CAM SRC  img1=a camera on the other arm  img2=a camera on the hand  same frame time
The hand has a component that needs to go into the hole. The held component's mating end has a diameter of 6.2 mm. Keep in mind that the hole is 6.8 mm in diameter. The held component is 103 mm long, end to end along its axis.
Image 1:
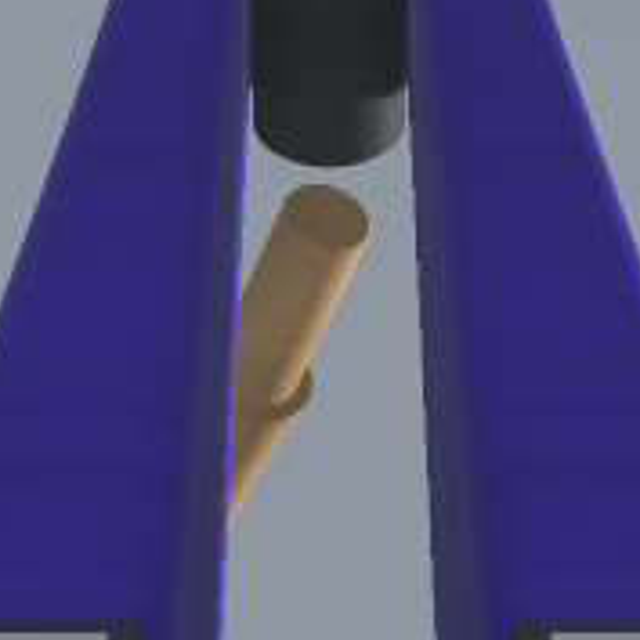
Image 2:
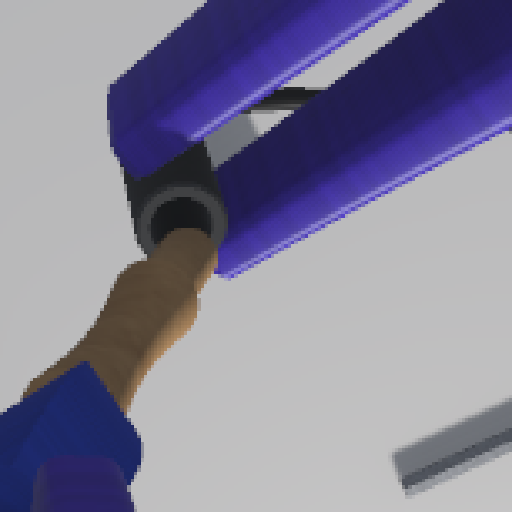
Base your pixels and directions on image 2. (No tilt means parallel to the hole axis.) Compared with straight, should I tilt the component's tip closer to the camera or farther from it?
Closer to the camera.
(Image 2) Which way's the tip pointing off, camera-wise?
Away from the camera.
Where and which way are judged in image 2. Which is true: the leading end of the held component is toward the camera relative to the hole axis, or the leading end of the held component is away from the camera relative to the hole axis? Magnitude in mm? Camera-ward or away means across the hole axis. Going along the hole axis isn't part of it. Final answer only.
toward, 0.1 mm
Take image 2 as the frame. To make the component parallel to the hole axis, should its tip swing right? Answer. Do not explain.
no
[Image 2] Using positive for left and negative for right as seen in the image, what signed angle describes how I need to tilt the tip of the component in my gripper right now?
15°
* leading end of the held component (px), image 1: (328, 216)
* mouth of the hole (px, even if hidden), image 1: (329, 126)
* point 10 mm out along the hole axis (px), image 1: (329, 249)
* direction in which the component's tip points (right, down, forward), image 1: [0.32, -0.76, -0.56]
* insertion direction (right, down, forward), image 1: [0.00, -0.88, -0.47]
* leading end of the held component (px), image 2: (188, 255)
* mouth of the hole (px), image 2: (181, 226)
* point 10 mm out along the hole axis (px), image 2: (191, 268)
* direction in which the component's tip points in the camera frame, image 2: [0.33, -0.37, 0.87]
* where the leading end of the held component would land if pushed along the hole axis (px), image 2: (181, 226)
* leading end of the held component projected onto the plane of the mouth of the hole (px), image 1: (328, 127)
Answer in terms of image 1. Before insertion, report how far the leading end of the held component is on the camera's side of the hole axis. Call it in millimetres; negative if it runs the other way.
0.0
